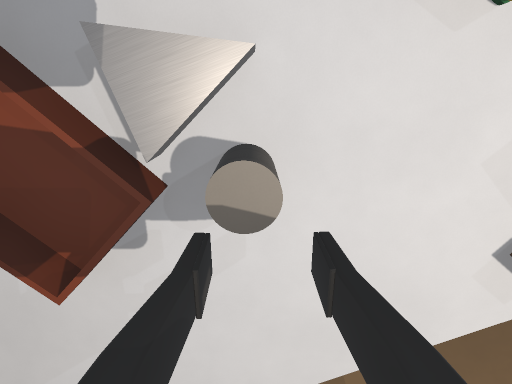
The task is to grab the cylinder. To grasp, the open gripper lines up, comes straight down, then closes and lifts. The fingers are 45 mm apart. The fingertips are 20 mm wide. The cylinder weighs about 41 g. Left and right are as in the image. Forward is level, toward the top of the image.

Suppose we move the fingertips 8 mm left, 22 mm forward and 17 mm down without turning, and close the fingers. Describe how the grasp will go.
It's held firmly, and lifts cleanly.

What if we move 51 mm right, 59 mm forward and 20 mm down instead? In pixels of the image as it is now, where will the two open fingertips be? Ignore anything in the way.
[325, 113] and [424, 112]

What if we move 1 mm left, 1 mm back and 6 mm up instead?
[207, 263] and [312, 262]

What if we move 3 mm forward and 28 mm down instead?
[219, 221] and [303, 220]

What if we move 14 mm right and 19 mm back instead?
[244, 288] and [340, 287]

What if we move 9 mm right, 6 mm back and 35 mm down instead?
[236, 230] and [315, 229]

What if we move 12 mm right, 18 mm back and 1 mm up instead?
[240, 289] and [337, 288]
